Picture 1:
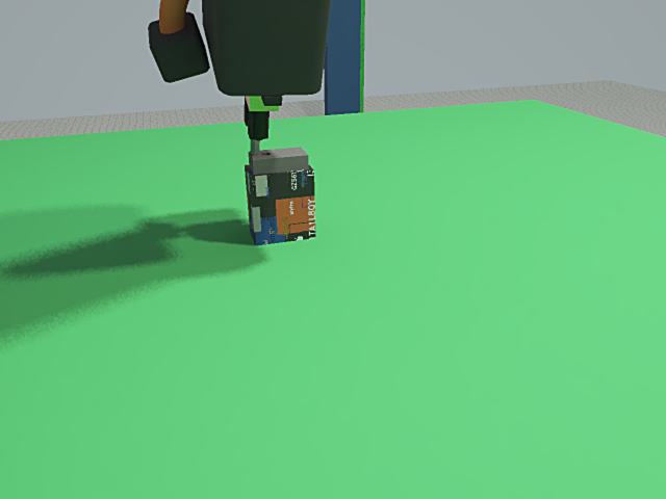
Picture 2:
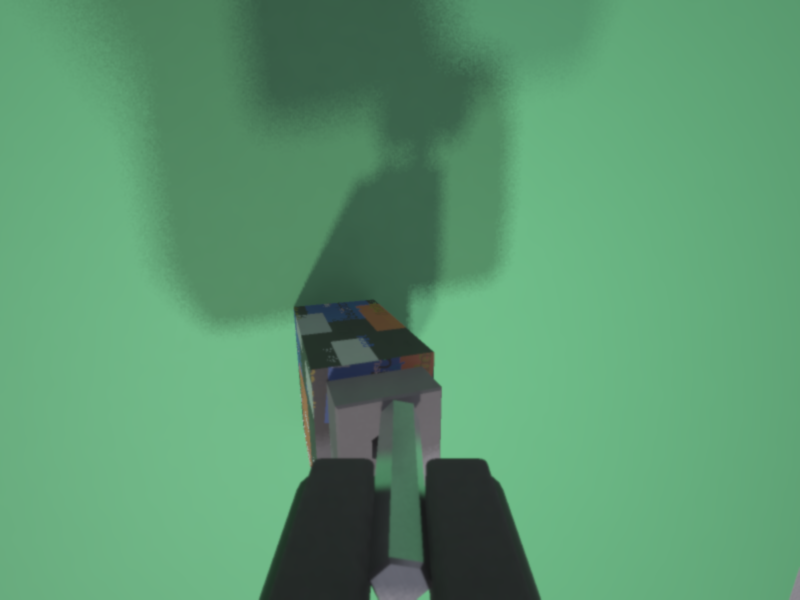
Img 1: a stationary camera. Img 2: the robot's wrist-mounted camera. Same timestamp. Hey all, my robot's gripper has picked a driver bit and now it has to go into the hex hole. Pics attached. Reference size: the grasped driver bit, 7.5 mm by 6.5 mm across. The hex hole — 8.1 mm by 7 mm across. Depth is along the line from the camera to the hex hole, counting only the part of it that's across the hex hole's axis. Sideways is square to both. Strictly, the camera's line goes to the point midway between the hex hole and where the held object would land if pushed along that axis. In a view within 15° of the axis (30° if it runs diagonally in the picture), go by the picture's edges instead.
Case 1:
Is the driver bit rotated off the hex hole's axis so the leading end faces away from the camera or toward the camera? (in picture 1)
Away

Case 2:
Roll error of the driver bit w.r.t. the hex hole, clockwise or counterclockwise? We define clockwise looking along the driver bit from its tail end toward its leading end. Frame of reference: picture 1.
Counterclockwise
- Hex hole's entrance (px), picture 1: (265, 154)
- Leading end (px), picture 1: (254, 152)
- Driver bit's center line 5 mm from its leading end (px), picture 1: (255, 146)
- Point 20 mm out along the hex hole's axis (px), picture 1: (263, 125)
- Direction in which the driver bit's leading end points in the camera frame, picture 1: [-0.12, 0.72, 0.69]
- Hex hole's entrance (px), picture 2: (389, 445)
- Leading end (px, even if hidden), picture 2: (399, 415)
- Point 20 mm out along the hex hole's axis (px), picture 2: (430, 526)
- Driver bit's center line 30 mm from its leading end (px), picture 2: (399, 570)
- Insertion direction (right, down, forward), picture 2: [-0.33, -0.23, 0.91]
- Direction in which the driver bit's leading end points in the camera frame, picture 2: [0.00, -0.29, 0.96]
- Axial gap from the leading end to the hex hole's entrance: 1.1 mm
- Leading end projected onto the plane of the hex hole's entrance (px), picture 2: (398, 412)
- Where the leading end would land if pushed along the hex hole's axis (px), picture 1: (254, 154)
